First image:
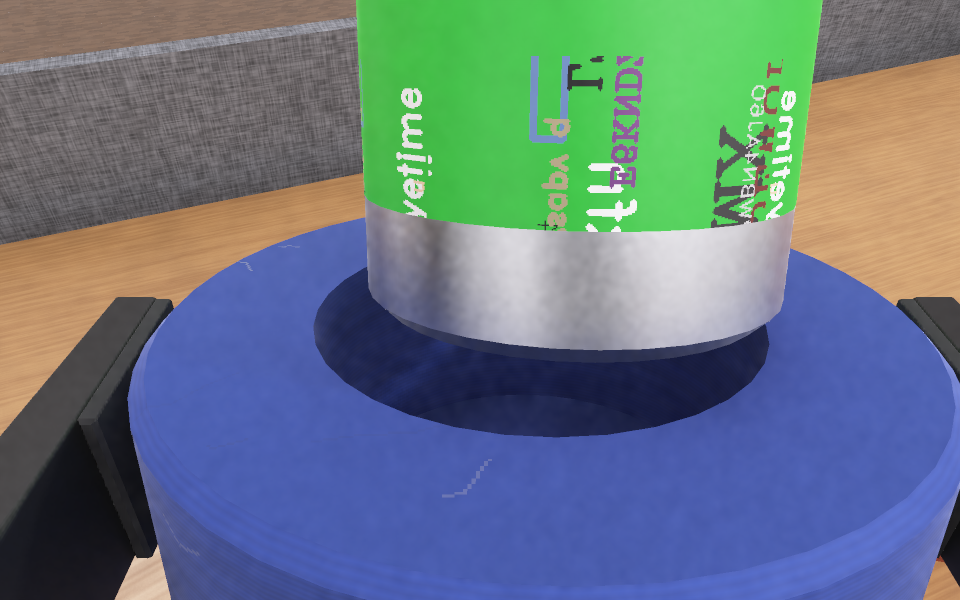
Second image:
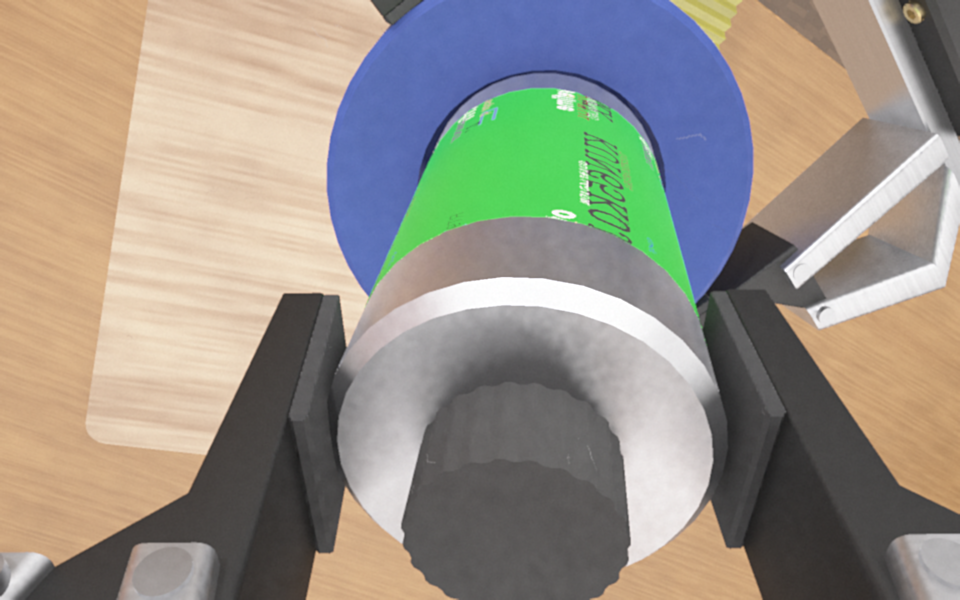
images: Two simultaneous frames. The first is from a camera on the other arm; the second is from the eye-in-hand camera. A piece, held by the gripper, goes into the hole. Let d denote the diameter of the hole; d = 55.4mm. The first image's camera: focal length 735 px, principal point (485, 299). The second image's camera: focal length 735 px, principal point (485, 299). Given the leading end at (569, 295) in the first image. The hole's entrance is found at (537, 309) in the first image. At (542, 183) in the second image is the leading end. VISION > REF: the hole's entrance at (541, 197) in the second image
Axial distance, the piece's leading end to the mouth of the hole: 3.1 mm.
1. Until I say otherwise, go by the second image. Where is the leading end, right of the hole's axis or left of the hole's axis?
right
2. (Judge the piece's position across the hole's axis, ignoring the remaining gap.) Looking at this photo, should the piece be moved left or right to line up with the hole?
It should be moved left.
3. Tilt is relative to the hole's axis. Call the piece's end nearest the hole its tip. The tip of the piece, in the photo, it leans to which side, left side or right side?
right
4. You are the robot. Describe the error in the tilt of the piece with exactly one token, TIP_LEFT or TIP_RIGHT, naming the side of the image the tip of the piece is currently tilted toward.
TIP_RIGHT
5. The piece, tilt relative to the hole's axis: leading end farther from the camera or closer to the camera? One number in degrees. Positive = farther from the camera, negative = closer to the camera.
-2
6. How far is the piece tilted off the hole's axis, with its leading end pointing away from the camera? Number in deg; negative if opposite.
-2
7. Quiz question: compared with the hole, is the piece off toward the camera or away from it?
Toward it
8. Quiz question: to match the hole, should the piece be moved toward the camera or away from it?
Away from it
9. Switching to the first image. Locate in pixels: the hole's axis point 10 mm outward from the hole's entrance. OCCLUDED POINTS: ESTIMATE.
(539, 234)
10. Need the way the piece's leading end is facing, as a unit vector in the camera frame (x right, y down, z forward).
[-0.01, 0.96, 0.29]
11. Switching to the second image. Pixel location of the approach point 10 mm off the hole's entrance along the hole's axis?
(545, 213)
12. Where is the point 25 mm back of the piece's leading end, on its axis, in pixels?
(538, 235)
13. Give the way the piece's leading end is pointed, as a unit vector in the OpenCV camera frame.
[0.10, -0.52, 0.85]
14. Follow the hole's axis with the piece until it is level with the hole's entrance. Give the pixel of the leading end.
(541, 178)
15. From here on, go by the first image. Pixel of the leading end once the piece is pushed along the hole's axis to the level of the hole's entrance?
(568, 317)
